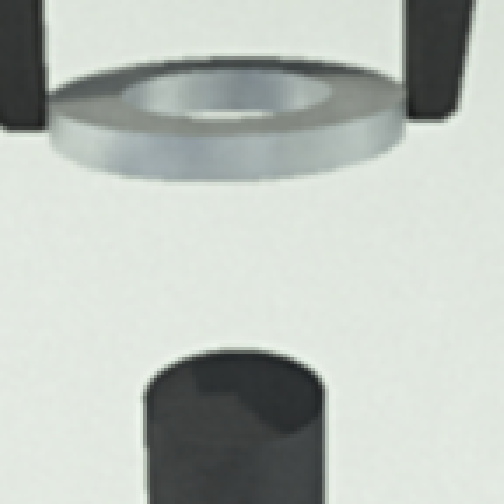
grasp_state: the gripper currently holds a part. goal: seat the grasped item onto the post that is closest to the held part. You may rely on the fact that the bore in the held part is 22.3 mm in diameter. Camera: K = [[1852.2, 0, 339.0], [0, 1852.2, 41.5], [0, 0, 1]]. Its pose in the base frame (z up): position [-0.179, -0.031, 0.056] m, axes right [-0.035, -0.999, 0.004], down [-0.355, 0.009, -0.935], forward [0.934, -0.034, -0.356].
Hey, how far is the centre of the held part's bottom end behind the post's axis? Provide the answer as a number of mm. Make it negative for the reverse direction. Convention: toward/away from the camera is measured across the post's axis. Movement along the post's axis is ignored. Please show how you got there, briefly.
Lower end at (228, 135), post at (235, 394)
Gap along the axis ≈ 32.3 mm
Pushed straight on, it lands at (233, 397)
Its miss has a component of 2.7 px toward the viewer
Scale that way ≈ 4.72 px/mm
Offset = 2.7 / 4.72 = 0.6 mm
Answer: -0.6
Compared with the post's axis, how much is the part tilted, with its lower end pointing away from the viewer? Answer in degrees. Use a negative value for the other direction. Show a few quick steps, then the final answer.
Lower end at (228, 135)
10 mm back along its center line: (226, 43)
If it were straight, that would be at (226, 47)
The difference has a component of 5.6 px away from the viewer
At about 3.4 px/mm, that's 5.6 / 3.4 = 1.6 mm
Its rear end leans asin(1.6 / 10) = 9° that way, so its lower end points toward the viewer
Answer: -9
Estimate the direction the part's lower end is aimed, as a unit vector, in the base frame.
[-0.17, -0.01, -0.99]
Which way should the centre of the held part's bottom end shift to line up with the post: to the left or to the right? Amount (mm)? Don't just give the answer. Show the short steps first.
Lower end at (228, 135), post at (235, 394)
Gap along the axis ≈ 32.3 mm
Pushed straight on, it lands at (233, 397)
Its miss has a component of 1.8 px to the left
Scale that way ≈ 8.87 px/mm
Offset = 1.8 / 8.87 = 0.2 mm
Answer: Right, 0.2 mm
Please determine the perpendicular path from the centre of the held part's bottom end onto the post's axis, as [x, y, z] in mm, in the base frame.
[0.6, -0.2, 0.0]
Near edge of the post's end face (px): (236, 446)
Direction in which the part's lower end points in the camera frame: [0.01, 0.98, 0.20]
